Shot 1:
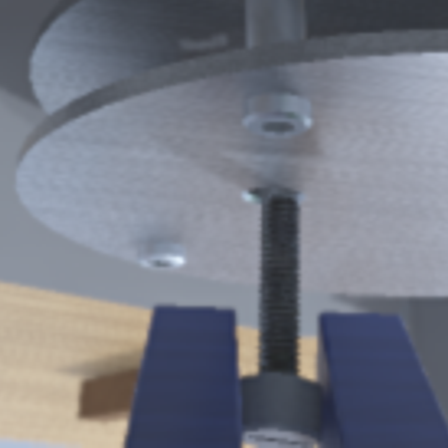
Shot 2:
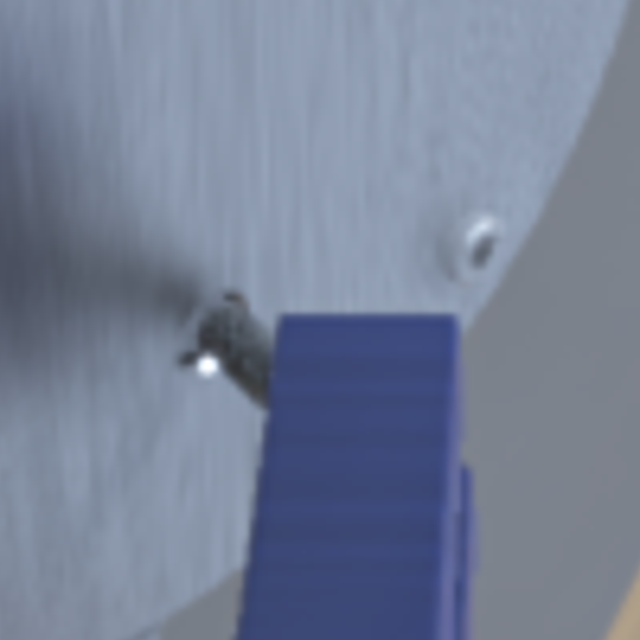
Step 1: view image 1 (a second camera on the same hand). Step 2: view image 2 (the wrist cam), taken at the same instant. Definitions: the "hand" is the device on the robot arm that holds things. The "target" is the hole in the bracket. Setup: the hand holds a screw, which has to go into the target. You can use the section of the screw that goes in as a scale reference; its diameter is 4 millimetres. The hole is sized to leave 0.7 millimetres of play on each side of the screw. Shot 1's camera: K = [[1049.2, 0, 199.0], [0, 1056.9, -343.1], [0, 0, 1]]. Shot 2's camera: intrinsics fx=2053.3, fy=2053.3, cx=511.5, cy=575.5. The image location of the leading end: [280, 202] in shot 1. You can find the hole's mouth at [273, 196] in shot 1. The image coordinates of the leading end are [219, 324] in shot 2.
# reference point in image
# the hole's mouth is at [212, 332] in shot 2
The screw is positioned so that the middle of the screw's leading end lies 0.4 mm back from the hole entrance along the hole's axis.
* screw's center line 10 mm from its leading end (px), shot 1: [279, 317]
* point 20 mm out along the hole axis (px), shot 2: [436, 502]
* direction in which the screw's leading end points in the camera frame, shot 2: [-0.66, -0.65, 0.38]
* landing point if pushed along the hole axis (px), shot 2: [215, 321]
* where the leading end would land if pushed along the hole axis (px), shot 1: [280, 198]
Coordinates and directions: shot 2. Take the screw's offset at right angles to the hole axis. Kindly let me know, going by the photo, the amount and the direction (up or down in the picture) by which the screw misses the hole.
Up, 1 mm
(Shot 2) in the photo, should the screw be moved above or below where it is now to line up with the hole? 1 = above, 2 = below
2
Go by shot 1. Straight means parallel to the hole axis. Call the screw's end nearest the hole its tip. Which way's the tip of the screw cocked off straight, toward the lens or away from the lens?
Away
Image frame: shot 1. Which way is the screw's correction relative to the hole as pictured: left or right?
Left
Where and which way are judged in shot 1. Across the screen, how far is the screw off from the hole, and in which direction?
1 mm to the right
